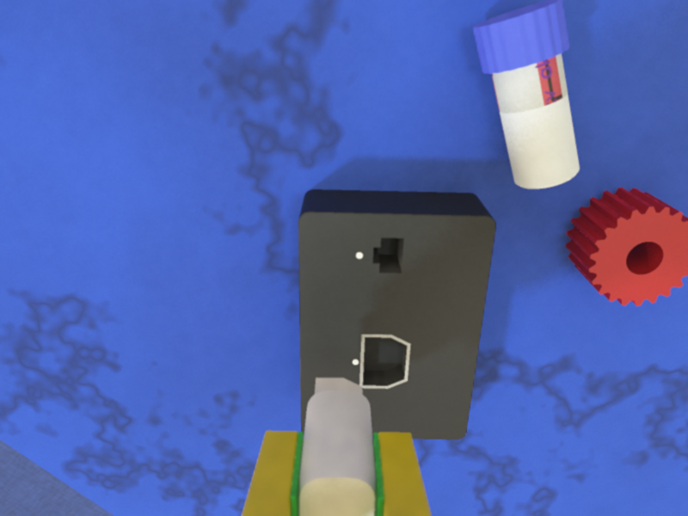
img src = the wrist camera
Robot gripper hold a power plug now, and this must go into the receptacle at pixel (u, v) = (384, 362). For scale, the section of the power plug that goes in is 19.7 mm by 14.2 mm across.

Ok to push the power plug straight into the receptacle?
Not yet. Tilt the power plug's back end 4.6° farther from the camera, pivoting on its tip. Move the power plug 15.8 mm right. Then guide it straight in.

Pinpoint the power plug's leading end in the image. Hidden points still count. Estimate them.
(338, 405)

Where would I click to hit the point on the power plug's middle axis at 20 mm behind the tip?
(338, 447)

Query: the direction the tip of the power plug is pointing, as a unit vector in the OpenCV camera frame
[0.00, -0.33, 0.95]

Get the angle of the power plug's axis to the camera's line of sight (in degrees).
34.8

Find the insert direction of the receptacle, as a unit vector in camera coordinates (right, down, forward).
[0.00, -0.40, 0.92]

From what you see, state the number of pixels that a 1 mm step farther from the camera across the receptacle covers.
2.4

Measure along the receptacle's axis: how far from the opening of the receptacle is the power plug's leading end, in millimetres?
21.6 mm

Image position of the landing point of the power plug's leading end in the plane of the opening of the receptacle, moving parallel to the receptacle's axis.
(339, 364)

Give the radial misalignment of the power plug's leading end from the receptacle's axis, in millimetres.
15.8
